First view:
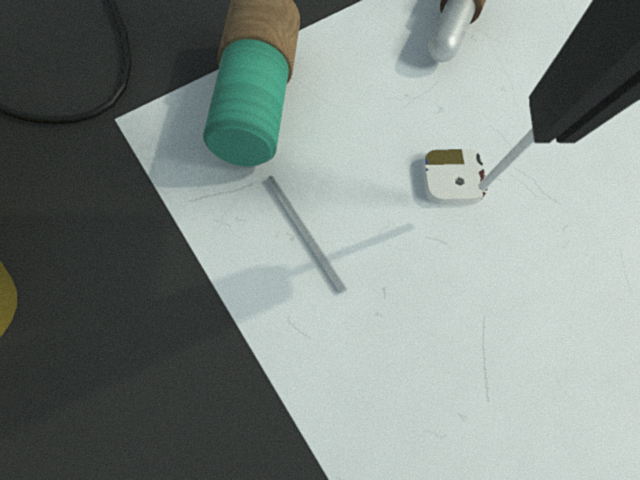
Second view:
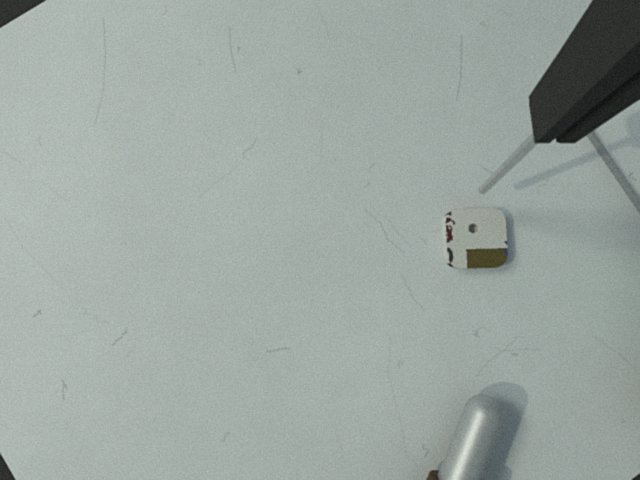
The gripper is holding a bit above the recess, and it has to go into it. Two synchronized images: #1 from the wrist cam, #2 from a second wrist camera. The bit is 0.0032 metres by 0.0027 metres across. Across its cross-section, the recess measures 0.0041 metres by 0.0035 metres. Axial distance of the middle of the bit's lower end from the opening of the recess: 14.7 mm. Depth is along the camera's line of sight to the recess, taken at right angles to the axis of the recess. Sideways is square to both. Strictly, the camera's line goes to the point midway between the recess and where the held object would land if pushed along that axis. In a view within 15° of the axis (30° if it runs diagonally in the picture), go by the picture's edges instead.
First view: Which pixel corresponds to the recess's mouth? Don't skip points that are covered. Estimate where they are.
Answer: (459, 181)

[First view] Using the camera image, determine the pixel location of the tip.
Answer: (482, 186)

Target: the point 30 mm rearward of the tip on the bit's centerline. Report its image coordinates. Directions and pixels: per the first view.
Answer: (521, 146)

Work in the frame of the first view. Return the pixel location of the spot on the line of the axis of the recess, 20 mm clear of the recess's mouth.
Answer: (476, 150)

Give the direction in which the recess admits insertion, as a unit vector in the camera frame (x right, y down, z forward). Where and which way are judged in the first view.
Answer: [0.01, 0.40, 0.92]

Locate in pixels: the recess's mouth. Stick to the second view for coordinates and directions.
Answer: (473, 228)

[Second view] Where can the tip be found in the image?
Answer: (482, 190)

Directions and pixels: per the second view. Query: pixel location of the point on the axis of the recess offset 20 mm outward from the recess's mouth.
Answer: (495, 220)

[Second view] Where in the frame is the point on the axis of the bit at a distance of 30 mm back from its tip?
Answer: (522, 151)

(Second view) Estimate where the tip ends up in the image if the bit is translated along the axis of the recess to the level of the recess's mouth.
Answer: (467, 198)

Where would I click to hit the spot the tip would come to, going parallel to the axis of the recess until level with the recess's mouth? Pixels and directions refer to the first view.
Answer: (468, 207)

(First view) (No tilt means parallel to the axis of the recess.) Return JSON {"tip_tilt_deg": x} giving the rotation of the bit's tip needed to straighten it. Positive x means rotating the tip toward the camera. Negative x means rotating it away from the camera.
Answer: {"tip_tilt_deg": 7}

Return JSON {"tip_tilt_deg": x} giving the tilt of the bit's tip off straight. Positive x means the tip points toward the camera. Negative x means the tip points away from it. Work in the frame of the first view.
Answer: {"tip_tilt_deg": -7}

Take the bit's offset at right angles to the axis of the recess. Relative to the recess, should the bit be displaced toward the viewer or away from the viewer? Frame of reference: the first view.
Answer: Away from the viewer

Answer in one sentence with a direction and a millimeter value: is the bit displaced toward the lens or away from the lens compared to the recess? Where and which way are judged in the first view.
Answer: It is displaced 8 mm toward the lens.

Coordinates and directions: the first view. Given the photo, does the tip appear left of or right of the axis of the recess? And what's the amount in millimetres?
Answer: right, 8 mm

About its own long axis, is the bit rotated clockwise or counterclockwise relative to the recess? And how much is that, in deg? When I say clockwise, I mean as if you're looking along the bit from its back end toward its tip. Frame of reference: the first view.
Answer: Hard to tell from this view: probably between 17° clockwise and 12° counterclockwise. I'd look again from closer, or from another side.

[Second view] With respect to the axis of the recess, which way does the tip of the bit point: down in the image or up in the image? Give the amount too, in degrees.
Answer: down, 8°
